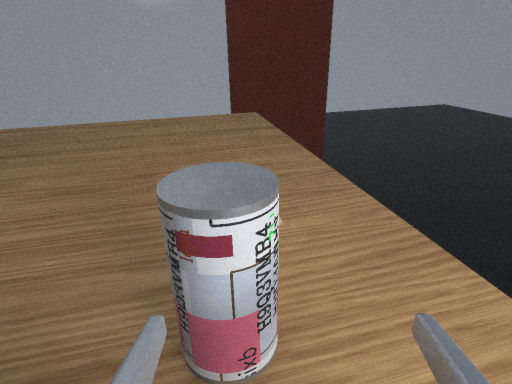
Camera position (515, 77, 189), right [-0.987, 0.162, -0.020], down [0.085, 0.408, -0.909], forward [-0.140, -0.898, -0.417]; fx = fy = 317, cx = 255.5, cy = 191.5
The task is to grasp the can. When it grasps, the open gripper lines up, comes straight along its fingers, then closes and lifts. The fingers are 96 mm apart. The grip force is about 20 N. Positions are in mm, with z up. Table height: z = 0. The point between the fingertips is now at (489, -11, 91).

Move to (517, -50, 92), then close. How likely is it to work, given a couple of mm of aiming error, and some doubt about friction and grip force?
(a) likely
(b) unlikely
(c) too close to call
b

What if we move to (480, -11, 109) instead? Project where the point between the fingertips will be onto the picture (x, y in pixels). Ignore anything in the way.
(315, 283)

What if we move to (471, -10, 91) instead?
(335, 318)

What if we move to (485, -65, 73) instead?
(270, 271)

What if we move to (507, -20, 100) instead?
(240, 295)

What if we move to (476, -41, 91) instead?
(300, 269)

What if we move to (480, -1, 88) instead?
(320, 345)

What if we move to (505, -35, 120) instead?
(237, 231)
